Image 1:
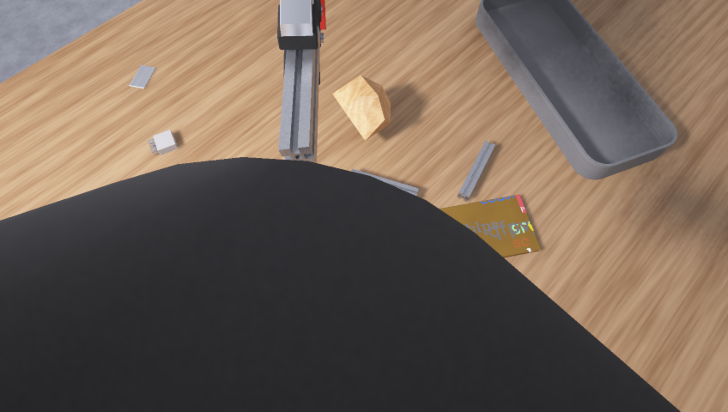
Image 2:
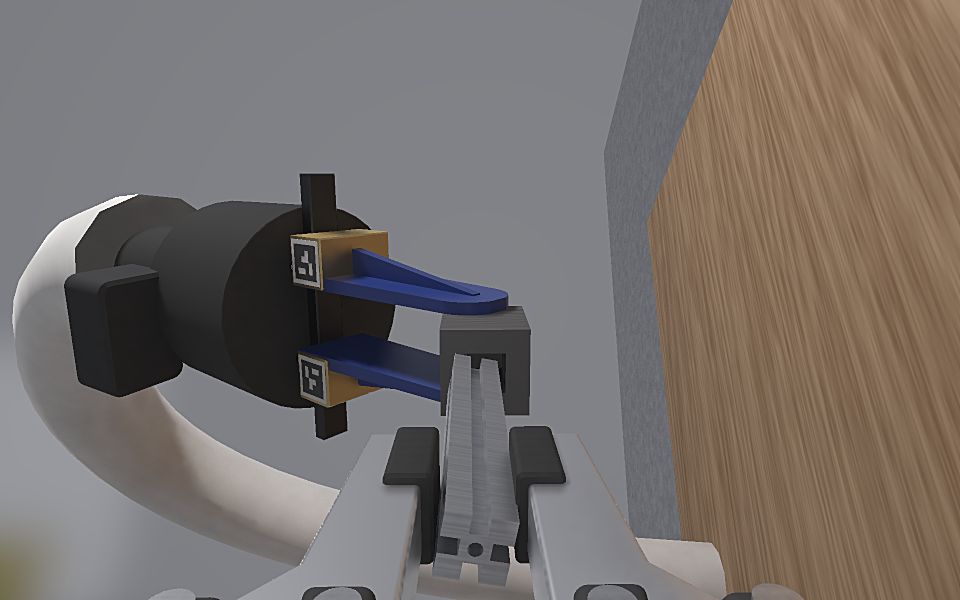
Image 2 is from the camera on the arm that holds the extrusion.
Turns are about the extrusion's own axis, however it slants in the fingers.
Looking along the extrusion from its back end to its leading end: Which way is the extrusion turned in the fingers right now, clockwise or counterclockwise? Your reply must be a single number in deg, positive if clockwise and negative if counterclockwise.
11
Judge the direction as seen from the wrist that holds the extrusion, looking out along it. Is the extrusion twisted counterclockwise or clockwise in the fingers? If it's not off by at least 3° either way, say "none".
clockwise
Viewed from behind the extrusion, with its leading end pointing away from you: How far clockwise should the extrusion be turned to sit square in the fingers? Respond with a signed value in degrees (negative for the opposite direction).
-11
